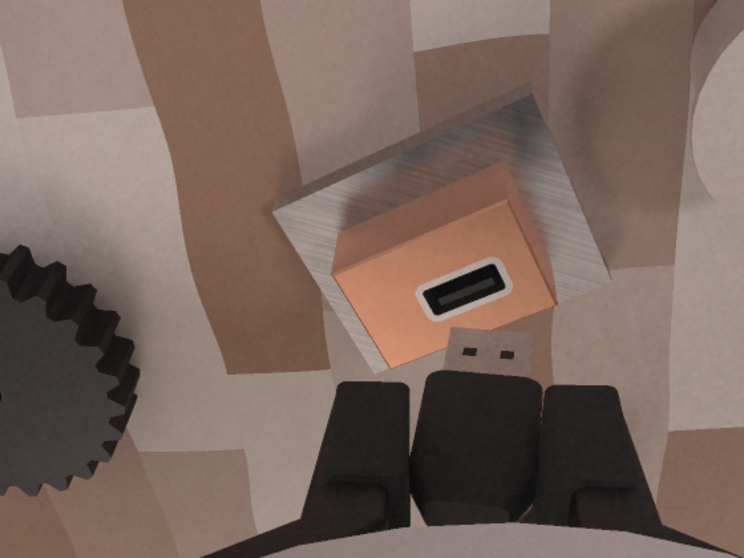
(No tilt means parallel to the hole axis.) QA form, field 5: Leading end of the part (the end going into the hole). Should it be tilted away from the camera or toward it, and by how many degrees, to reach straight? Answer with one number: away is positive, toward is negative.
3.2°

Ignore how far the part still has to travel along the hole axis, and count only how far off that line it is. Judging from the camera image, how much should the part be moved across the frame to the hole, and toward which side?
4 mm toward the left

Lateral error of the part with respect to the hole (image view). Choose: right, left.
Right

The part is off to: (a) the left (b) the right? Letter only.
b

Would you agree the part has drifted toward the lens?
Yes

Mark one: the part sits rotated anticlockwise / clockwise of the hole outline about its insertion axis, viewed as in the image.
clockwise

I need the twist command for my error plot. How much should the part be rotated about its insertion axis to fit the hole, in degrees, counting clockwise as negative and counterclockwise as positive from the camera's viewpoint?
26.3°

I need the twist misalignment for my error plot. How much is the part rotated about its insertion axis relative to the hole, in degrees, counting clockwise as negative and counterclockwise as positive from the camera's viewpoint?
-26.3°

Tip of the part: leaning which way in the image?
Right

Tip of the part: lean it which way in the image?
Left

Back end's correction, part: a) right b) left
a
